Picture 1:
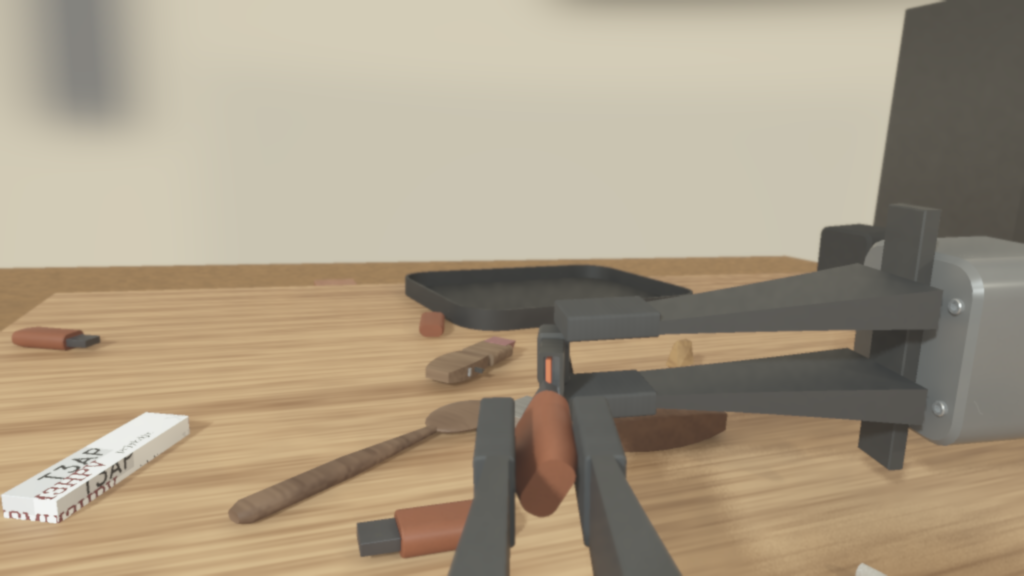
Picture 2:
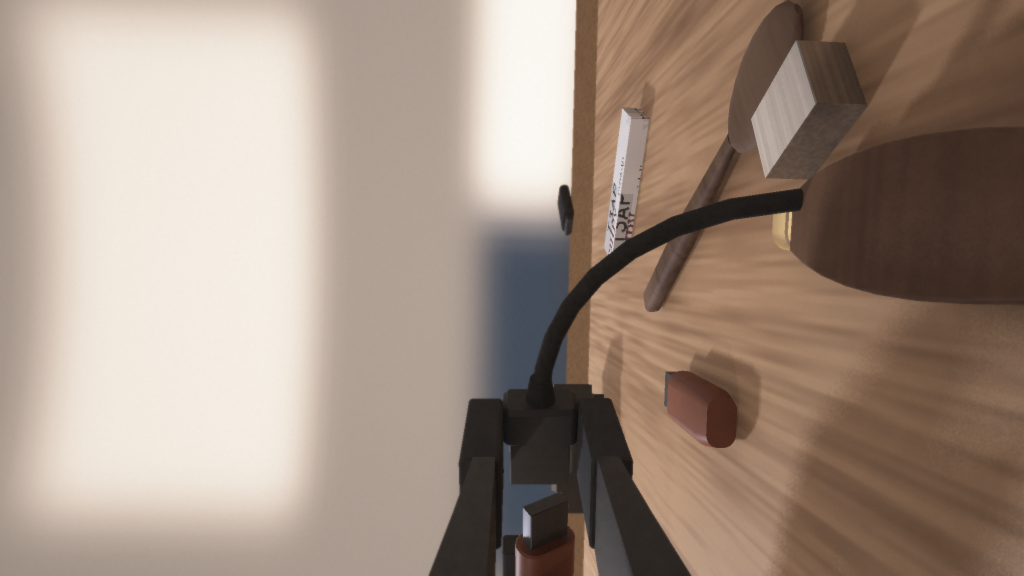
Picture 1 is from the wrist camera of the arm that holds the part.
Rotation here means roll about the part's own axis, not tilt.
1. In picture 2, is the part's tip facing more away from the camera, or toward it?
toward

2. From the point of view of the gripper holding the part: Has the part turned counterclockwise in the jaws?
no
